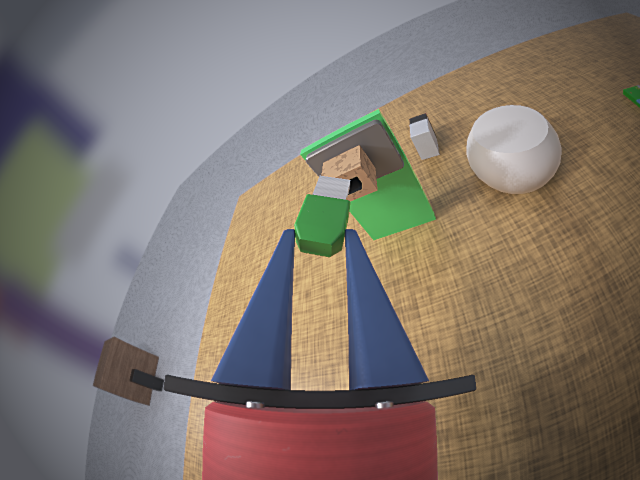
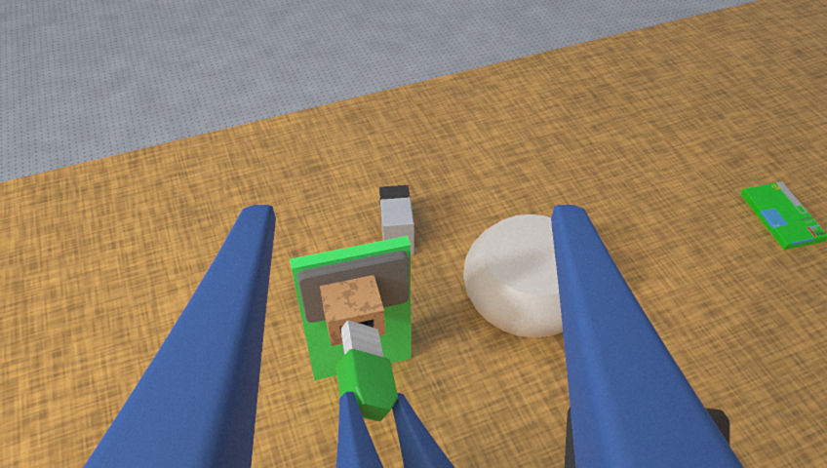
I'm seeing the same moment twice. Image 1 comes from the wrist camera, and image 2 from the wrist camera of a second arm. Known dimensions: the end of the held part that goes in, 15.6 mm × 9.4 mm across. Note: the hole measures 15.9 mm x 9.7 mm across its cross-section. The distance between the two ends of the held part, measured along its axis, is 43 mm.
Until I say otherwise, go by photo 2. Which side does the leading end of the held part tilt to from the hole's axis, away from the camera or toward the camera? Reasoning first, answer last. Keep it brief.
Leading end at (357, 331)
30 mm back along its center line: (367, 385)
If it were straight, that would be at (372, 389)
The difference has a component of 4.8 px toward the camera
At about 1.2 px/mm, that's 4.8 / 1.2 = 4.0 mm
Its rear end leans asin(4.0 / 30) = 8° that way, so its leading end points away from the camera
Answer: Away
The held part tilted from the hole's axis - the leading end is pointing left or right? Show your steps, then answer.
Leading end at (357, 331)
30 mm back along its center line: (367, 385)
If it were straight, that would be at (372, 389)
The difference has a component of 3.9 px left
At about 2.44 px/mm, that's 3.9 / 2.44 = 1.6 mm
Its rear end leans asin(1.6 / 30) = 3° that way, so its leading end points right
Answer: Right
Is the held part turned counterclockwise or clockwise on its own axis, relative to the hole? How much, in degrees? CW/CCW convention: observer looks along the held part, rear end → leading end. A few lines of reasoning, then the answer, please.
Across its leading end, its midline runs from (342, 326) to (372, 335)
Matched to the hole, that would run from (339, 333) to (374, 328)
So it's rolled about 36° clockwise
Answer: 36 degrees clockwise
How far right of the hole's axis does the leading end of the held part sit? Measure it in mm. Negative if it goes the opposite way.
-0.2
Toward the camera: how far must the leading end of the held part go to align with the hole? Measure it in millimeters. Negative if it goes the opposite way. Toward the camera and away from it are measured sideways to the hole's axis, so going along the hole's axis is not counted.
-12.3
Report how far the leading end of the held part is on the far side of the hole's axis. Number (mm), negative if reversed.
-12.3
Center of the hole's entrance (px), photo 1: (349, 187)
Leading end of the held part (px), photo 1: (334, 184)
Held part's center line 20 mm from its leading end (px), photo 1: (326, 210)
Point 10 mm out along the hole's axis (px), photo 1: (348, 199)
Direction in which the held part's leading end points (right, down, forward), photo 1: [0.22, -0.73, 0.65]
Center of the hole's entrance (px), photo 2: (357, 328)
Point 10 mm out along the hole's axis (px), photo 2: (361, 346)
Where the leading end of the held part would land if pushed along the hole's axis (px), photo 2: (353, 313)
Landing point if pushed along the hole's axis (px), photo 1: (335, 173)
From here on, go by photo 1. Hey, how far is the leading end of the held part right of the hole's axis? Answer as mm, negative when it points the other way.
-7.8
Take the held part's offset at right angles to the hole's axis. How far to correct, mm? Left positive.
-7.8 mm
